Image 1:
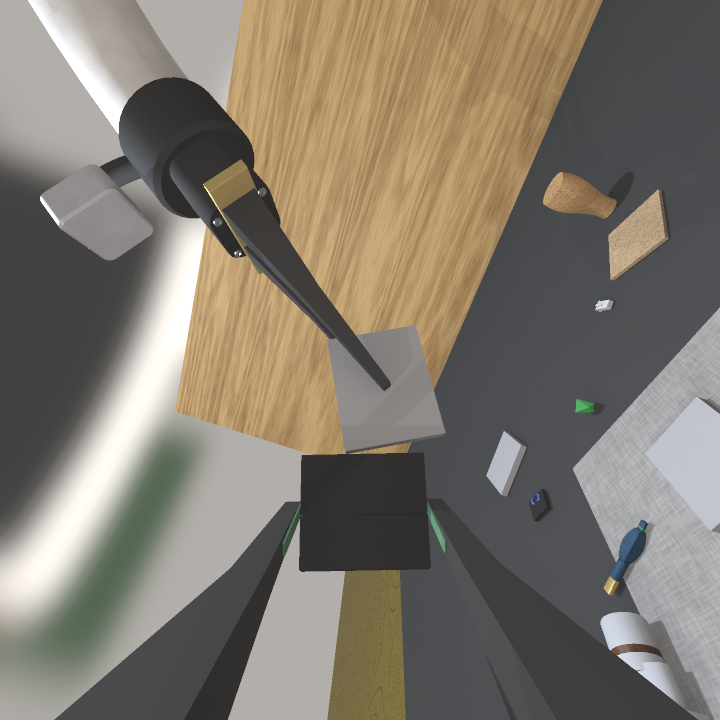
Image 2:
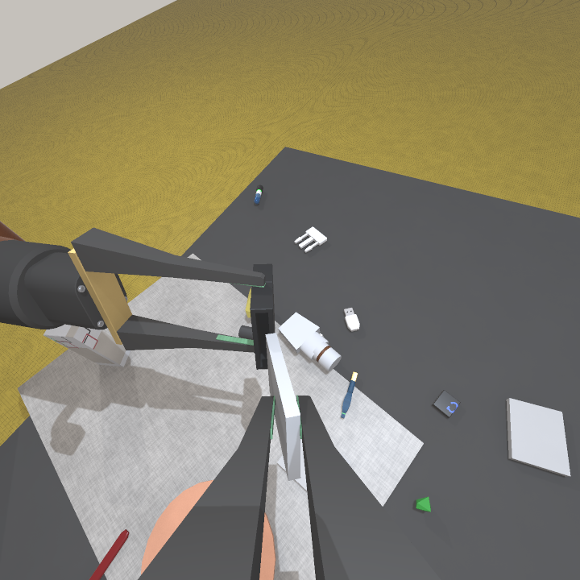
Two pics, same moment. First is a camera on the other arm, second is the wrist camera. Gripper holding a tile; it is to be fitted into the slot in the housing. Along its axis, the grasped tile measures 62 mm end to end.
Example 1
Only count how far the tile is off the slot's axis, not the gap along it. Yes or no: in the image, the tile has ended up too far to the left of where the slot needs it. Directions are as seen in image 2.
No
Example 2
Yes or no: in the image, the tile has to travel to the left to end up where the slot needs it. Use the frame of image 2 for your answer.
Yes
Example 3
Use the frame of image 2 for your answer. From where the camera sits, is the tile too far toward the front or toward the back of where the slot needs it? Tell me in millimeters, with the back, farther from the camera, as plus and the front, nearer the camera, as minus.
+16.0 mm
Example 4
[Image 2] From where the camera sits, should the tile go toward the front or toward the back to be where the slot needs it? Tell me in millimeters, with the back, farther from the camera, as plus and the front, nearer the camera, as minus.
-16.0 mm
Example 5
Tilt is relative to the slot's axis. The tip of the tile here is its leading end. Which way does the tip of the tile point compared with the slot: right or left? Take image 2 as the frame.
Left
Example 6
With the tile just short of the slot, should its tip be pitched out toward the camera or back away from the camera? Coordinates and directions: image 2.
Out toward the camera
